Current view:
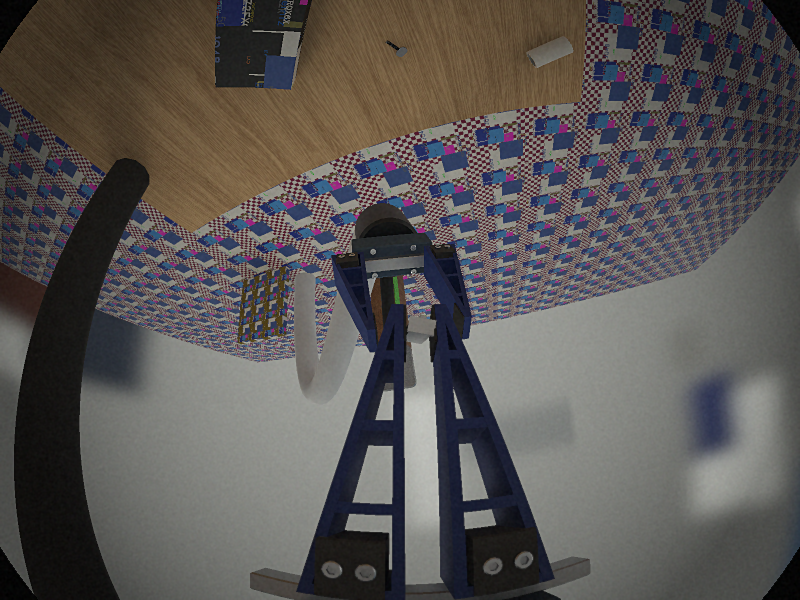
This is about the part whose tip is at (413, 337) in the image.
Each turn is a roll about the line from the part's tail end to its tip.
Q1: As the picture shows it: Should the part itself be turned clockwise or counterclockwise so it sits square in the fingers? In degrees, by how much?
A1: 10.2 degrees counterclockwise

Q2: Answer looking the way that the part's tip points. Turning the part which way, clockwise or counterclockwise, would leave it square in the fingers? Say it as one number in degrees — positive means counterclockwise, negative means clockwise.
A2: 10.2

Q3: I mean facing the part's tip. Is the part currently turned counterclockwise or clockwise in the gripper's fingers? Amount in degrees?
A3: 10.2 degrees counterclockwise
